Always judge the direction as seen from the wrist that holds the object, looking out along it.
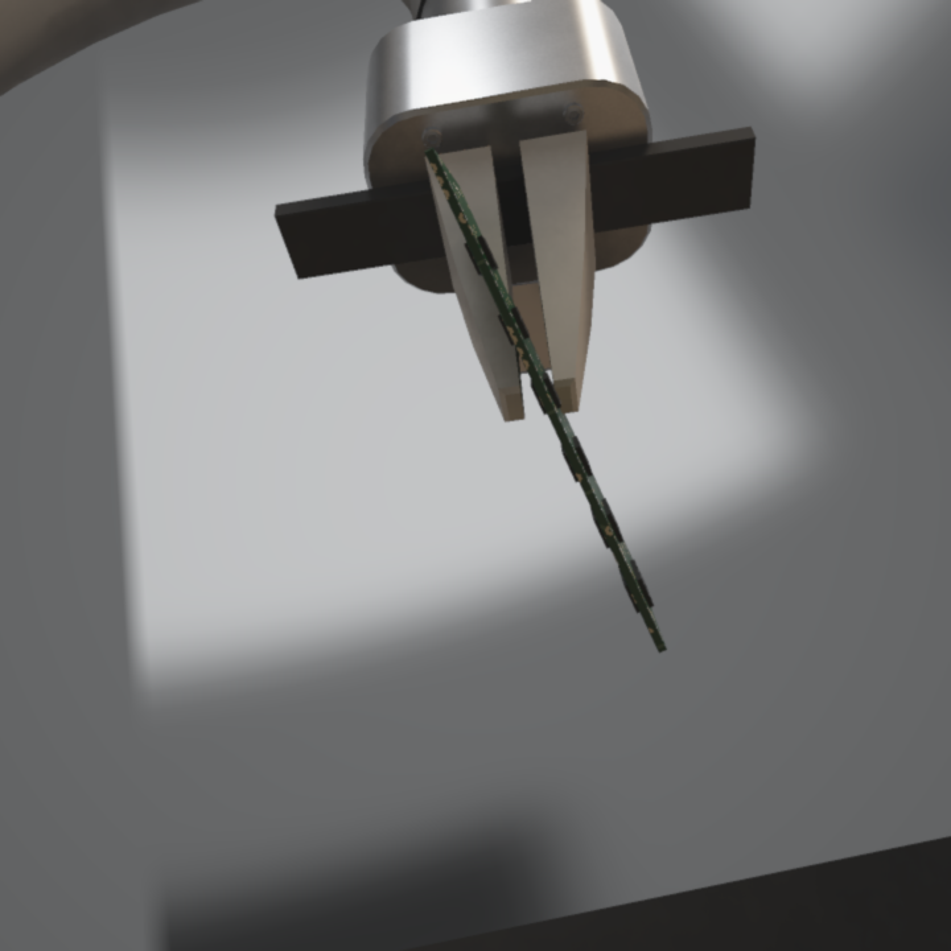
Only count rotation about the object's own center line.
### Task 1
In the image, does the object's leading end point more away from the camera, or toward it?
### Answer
toward

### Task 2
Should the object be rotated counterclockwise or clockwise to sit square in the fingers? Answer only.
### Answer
counterclockwise
